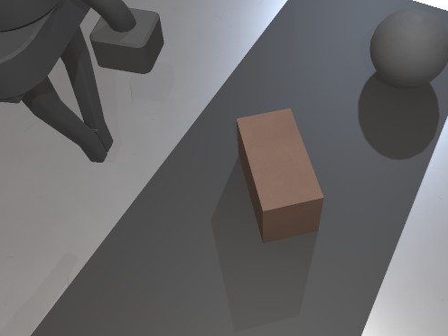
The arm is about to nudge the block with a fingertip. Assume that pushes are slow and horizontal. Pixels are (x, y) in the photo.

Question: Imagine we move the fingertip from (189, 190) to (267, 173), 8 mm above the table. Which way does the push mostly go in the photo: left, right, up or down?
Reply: right

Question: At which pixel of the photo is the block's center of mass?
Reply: (277, 174)

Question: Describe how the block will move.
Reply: It slides, and turns clockwise by about 25° (seen from above).
